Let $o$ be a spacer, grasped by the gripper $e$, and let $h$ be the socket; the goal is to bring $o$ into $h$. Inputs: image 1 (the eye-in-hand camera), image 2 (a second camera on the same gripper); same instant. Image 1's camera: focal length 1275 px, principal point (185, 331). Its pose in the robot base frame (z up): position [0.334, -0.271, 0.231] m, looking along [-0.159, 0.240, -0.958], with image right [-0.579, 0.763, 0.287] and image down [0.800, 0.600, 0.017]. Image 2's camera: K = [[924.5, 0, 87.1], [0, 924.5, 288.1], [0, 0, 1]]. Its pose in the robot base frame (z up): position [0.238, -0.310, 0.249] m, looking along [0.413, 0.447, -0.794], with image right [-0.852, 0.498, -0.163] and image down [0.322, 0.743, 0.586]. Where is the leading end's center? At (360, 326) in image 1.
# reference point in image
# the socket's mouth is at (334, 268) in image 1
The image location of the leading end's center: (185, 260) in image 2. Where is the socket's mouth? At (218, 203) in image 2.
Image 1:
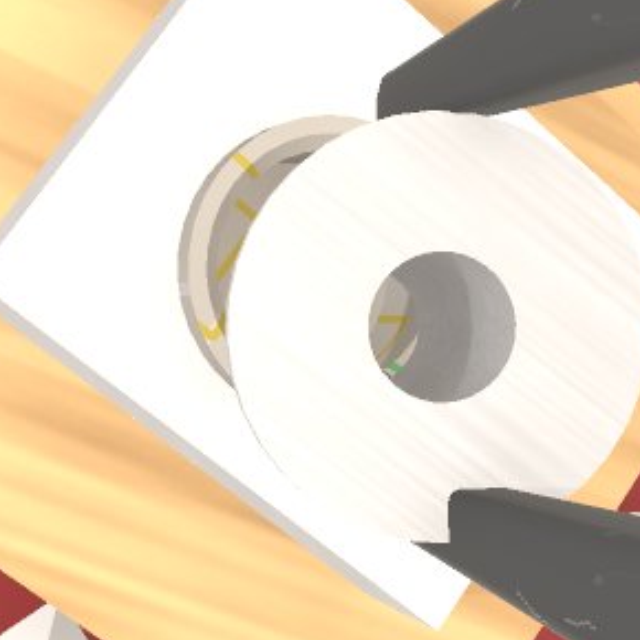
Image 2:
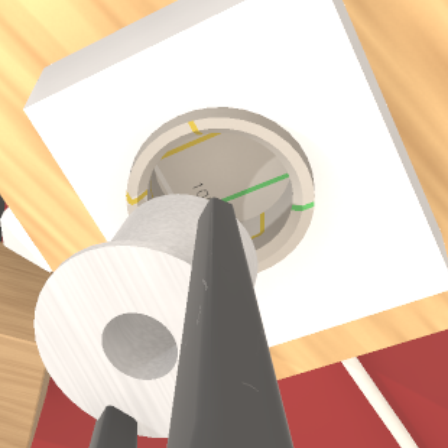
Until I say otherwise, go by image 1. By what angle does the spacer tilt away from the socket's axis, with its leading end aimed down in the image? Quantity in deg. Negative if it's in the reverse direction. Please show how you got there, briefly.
Leading end at (360, 326)
30 mm back along its center line: (433, 326)
If it were straight, that would be at (491, 330)
The difference has a component of 5.2 px up in the image
At about 10.48 px/mm, that's 5.2 / 10.48 = 0.5 mm
Its tail end leans asin(0.5 / 30) = 1° that way, so its leading end points down in the image
Answer: +1
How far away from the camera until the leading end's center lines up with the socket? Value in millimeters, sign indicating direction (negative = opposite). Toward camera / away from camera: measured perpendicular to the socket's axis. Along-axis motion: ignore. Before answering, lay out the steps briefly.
Image 1: leading end at (360, 326), socket at (334, 268)
Image 2: leading end at (185, 260), socket at (218, 203)
Let g be the gap along the axis, d the offset away from image 1's camera, and s the offset downward in image 1
s ≈ 7.2 mm
In image 1 it looks 2.5 mm out along the axis: 0.4 g + 0.92 d - 0.05 s = 2.5
In image 2 it looks -5.6 mm across the axis (right is positive): 0.93 d - 0.36 s = -5.6
Solving: g = 14.6 mm, d = -3.2 mm
Answer: +3.2
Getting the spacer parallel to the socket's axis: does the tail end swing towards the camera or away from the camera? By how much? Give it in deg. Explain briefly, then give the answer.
Leading end at (360, 326)
30 mm back along its center line: (433, 326)
If it were straight, that would be at (491, 330)
The difference has a component of 55.1 px towards the camera
At about 9.39 px/mm, that's 55.1 / 9.39 = 5.9 mm
Its tail end leans asin(5.9 / 30) = 11° that way, so its leading end points away from the camera
Answer: Away, 11 deg
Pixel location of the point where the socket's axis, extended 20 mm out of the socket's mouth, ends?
(404, 263)
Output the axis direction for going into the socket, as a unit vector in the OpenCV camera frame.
[-0.29, -0.02, 0.96]
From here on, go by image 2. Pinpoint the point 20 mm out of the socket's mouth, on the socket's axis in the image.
(213, 255)
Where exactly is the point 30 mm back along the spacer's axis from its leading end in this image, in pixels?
(143, 338)
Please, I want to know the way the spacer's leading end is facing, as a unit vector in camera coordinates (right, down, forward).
[0.33, -0.49, 0.81]
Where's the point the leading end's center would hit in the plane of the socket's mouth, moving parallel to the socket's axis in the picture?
(190, 222)
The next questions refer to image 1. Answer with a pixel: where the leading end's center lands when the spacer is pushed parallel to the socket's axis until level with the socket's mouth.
(313, 324)
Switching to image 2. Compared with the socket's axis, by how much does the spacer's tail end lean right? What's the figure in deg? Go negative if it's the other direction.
-10
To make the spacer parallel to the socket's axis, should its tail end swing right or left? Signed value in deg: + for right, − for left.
+10
